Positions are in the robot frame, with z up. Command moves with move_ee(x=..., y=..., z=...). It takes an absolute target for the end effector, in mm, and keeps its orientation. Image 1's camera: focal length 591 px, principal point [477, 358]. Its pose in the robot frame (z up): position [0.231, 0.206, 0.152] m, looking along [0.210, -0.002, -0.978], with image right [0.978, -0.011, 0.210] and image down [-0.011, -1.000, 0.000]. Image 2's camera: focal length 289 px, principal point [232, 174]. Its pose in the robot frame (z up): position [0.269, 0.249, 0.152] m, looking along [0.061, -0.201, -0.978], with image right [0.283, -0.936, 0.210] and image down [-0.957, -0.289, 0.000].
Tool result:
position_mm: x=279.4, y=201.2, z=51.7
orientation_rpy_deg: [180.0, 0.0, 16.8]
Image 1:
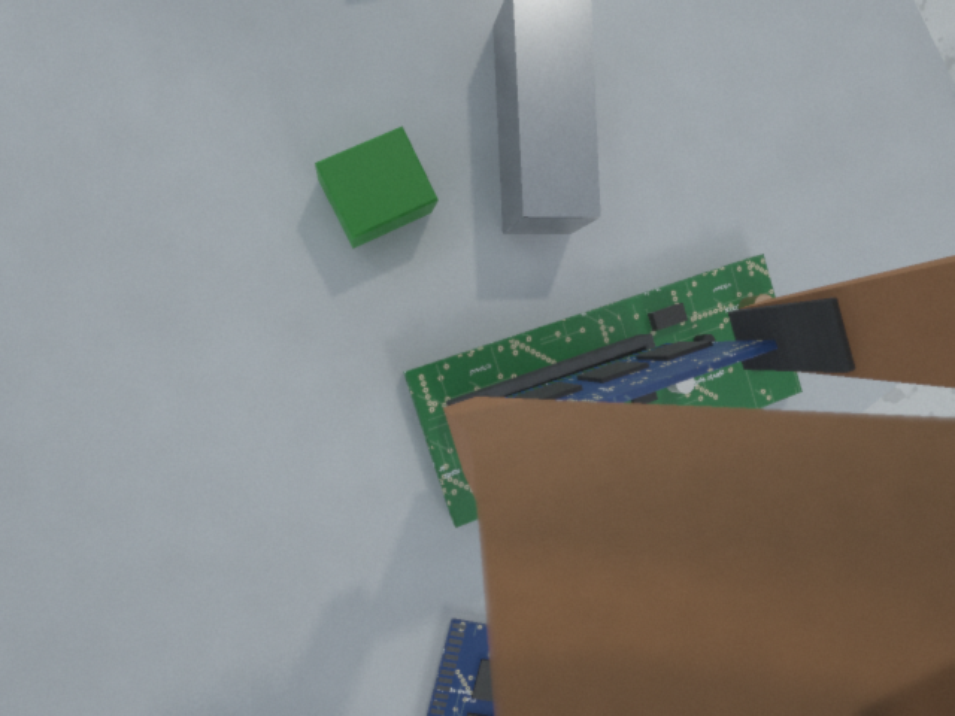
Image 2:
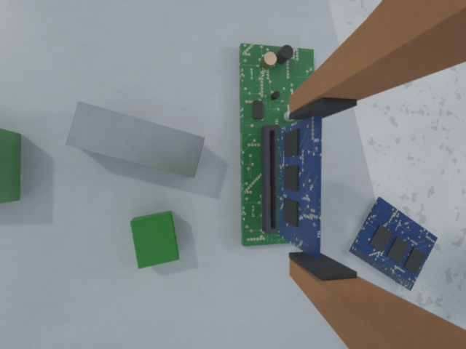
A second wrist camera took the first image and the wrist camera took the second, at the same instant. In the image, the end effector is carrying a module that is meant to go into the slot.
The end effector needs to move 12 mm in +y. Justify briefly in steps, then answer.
Now at x=279.4, y=201.2, z=51.7
Move by x=0.0, y=12.0, z=0.0
x: 279.4 + 0.0 = 279.4
y: 201.2 + 12.0 = 213.2
z: 51.7 + 0.0 = 51.7
Answer: move_ee(x=279.4, y=213.2, z=51.7)

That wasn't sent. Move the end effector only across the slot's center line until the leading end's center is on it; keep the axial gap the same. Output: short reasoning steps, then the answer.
Now at x=279.4, y=201.2, z=51.7
Move by x=1.5, y=-1.4, z=0.0
x: 279.4 + 1.5 = 280.9
y: 201.2 - 1.4 = 199.8
z: 51.7 + 0.0 = 51.7
Answer: move_ee(x=280.9, y=199.8, z=51.7)

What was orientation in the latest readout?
[180.0, 0.0, 16.8]
